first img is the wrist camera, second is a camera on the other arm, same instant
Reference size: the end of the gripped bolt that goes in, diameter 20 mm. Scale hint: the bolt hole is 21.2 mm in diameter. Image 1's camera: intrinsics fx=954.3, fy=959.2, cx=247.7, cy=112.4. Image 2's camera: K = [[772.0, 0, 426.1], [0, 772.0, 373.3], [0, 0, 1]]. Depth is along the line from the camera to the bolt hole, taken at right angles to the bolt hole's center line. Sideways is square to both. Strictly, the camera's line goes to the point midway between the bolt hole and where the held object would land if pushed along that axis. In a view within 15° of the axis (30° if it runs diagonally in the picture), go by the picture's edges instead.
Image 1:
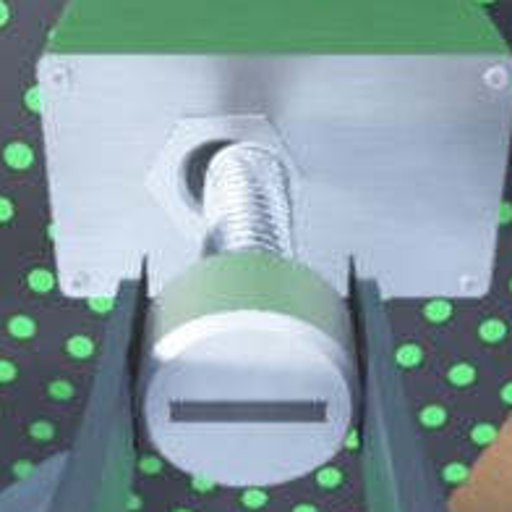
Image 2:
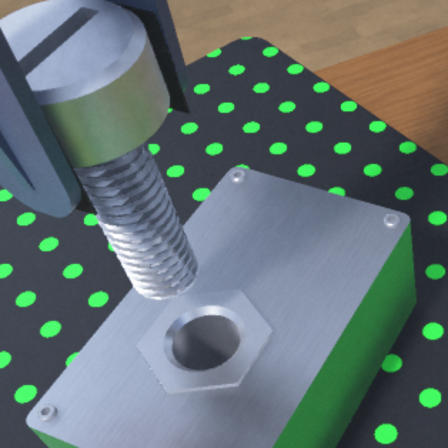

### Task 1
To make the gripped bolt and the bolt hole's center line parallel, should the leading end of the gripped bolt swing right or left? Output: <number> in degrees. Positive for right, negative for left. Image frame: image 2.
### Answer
0

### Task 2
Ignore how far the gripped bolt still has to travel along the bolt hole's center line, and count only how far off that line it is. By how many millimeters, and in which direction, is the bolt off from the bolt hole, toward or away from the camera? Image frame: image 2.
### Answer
12.6 mm away from the camera

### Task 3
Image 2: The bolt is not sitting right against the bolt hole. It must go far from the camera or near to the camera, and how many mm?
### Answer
Near to the camera, by 12.6 mm.

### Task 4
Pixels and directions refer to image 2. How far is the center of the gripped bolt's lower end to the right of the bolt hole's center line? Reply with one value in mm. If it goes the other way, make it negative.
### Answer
-2.2

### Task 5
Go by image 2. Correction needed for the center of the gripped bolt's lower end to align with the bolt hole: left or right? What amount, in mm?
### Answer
Right, 2.2 mm
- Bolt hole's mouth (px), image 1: (224, 180)
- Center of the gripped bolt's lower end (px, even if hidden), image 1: (248, 177)
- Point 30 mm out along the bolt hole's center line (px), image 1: (221, 247)
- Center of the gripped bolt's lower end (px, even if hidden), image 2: (166, 275)
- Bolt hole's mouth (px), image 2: (204, 337)
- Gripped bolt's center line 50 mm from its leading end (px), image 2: (100, 138)
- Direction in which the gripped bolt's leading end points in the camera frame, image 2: [0.04, 0.56, 0.83]
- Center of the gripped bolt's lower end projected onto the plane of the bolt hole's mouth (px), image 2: (184, 312)
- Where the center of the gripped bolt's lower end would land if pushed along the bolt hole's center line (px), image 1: (248, 142)

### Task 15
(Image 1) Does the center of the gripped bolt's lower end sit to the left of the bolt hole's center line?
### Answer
No
